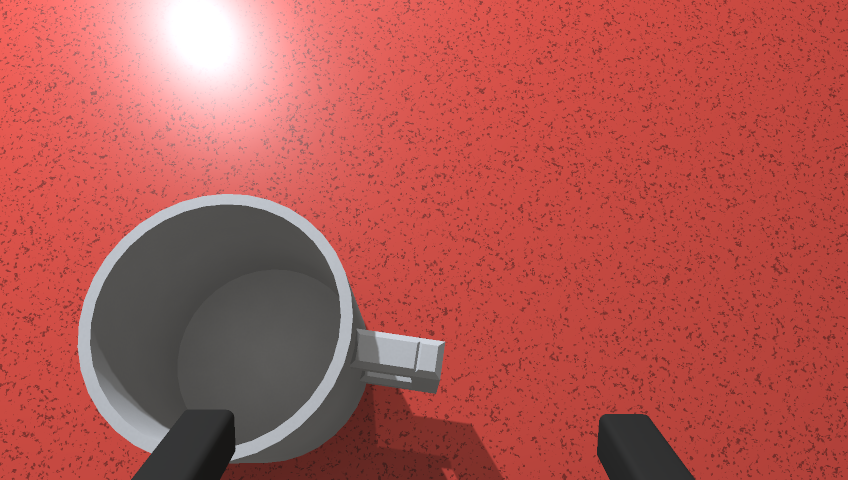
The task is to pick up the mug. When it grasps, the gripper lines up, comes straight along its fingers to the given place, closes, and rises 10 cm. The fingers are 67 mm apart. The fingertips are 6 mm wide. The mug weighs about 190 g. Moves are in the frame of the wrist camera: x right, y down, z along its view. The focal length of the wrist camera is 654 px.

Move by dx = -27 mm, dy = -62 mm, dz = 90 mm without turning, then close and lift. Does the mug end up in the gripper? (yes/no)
no

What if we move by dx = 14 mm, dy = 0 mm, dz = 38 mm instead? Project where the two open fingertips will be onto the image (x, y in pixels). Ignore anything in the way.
(339, 385) and (614, 388)
